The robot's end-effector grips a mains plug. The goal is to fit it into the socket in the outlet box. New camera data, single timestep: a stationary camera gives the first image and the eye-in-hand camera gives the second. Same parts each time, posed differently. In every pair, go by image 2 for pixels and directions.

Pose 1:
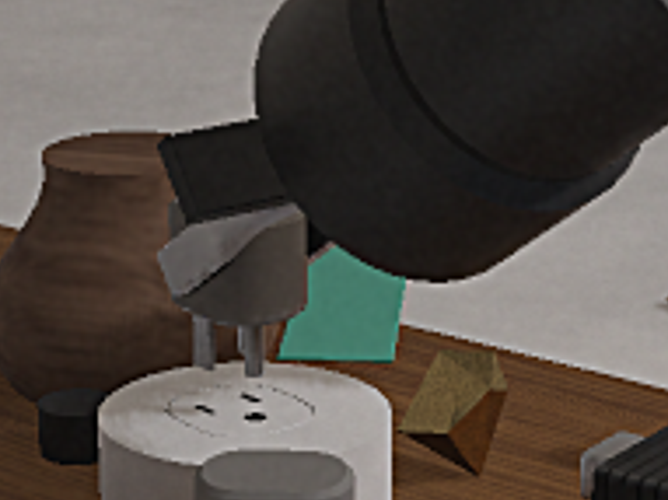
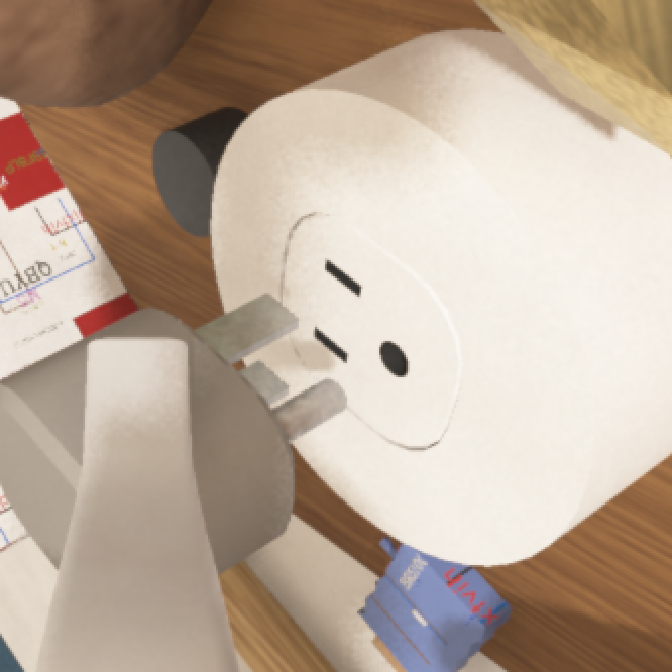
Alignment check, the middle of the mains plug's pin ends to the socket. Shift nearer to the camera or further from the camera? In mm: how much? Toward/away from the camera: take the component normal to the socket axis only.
0.0 mm
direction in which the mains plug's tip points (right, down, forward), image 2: [0.81, -0.43, 0.40]

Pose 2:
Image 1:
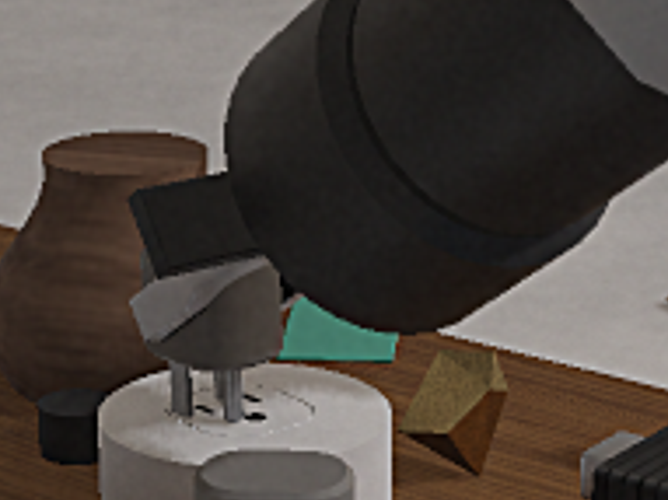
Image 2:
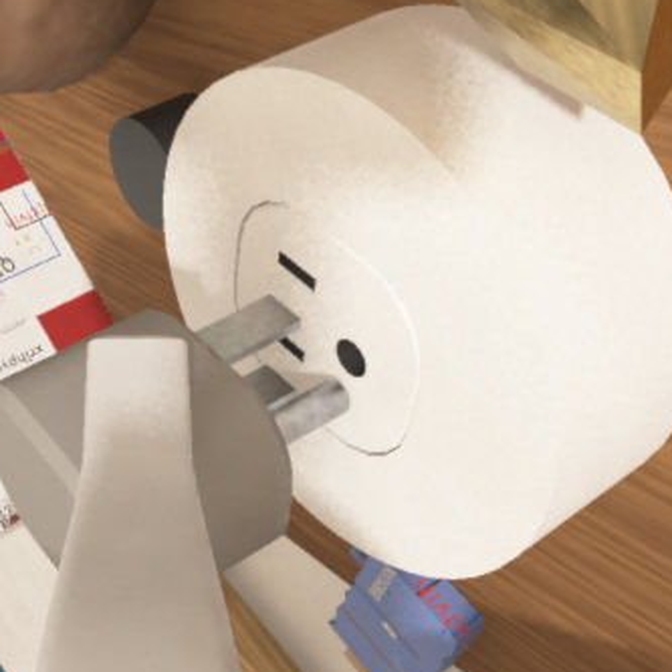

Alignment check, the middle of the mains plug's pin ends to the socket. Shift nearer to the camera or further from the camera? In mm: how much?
nearer, 5.3 mm
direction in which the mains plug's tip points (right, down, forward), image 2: [0.83, -0.42, 0.37]

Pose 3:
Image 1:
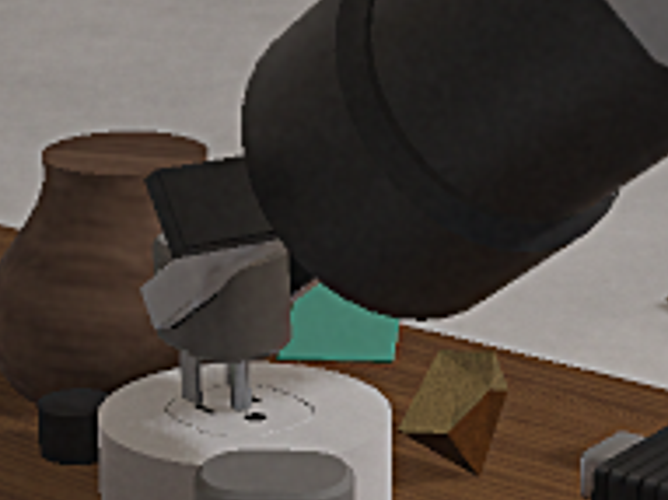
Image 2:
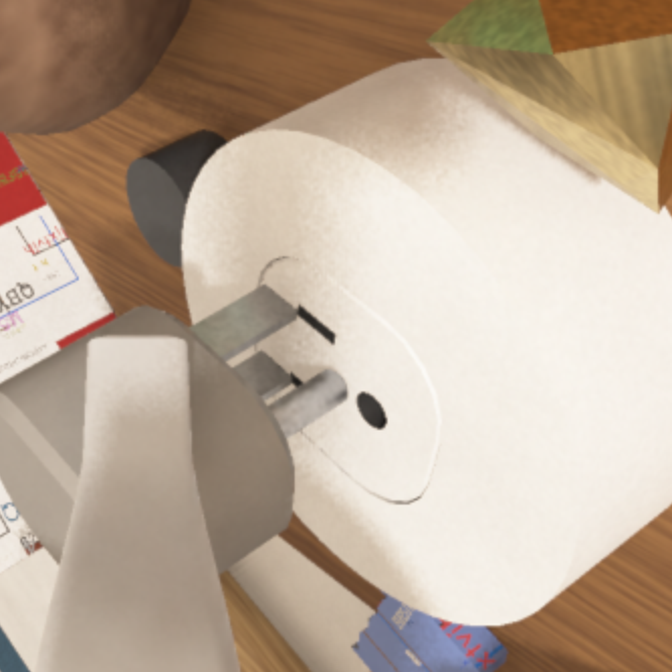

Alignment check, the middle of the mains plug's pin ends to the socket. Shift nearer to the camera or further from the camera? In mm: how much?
nearer, 2.8 mm
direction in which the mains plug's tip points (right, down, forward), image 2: [0.81, -0.47, 0.36]

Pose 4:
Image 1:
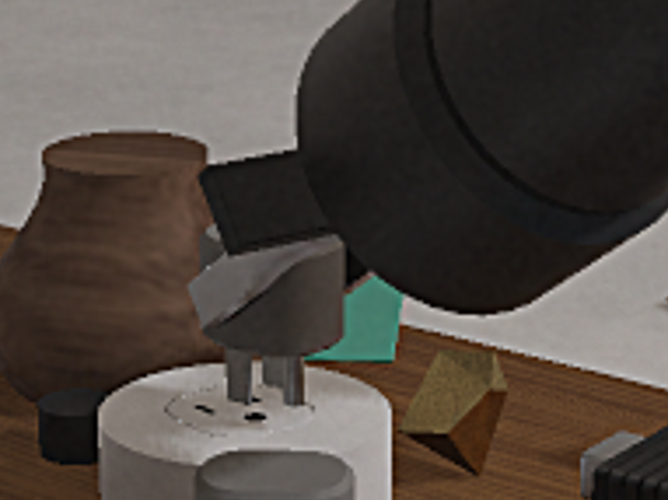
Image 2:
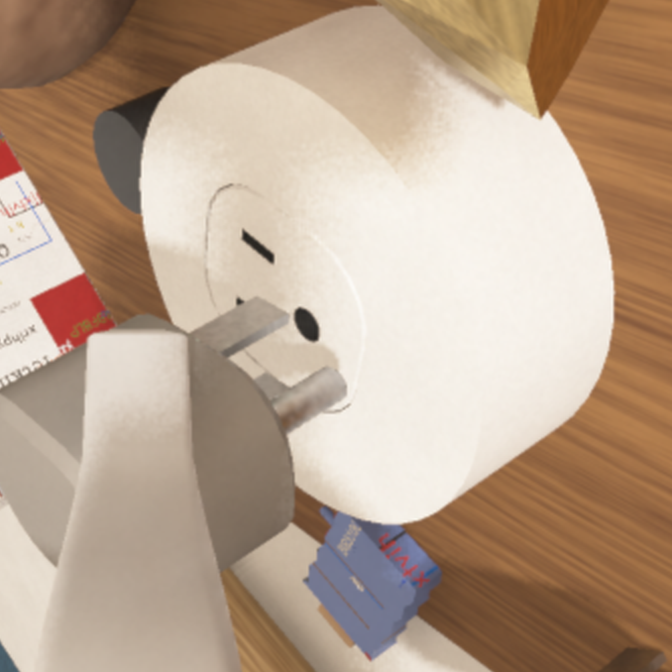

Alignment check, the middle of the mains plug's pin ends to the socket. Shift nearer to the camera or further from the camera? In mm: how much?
further, 7.8 mm
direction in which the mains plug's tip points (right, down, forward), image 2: [0.81, -0.45, 0.39]
